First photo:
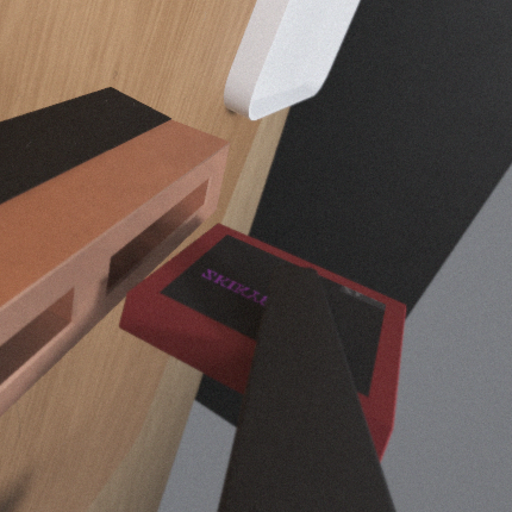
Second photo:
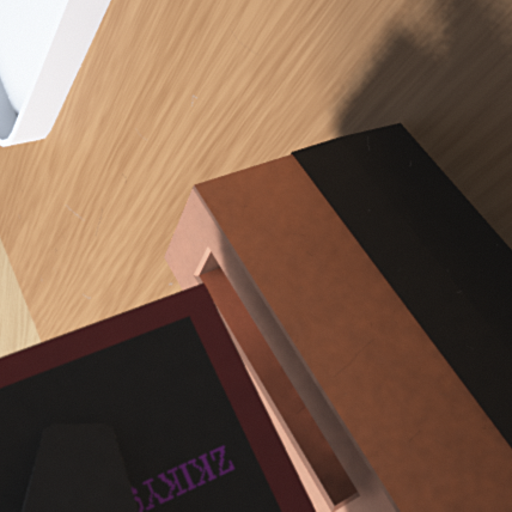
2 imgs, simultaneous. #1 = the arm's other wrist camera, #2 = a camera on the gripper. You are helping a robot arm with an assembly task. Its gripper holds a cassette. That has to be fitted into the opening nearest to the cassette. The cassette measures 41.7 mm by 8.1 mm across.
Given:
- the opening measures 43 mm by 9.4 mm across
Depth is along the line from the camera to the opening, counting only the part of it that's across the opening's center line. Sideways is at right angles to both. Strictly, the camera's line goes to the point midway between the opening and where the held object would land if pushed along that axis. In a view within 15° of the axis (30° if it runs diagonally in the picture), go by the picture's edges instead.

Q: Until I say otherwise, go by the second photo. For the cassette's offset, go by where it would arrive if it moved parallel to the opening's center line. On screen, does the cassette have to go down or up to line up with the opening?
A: Up
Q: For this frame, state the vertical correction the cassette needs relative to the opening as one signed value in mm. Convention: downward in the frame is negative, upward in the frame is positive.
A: +5.3 mm
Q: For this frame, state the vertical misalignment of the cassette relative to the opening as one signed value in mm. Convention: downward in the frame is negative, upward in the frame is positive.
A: -5.3 mm
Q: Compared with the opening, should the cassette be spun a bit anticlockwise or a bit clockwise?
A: anticlockwise
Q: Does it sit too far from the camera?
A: No.
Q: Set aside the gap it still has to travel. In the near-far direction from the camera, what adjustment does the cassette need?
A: Move it farther from the camera.
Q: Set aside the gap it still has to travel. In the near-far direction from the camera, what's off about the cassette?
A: It's too near the camera.
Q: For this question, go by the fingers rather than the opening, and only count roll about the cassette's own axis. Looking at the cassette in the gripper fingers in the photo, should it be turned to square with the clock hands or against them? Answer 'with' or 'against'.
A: against
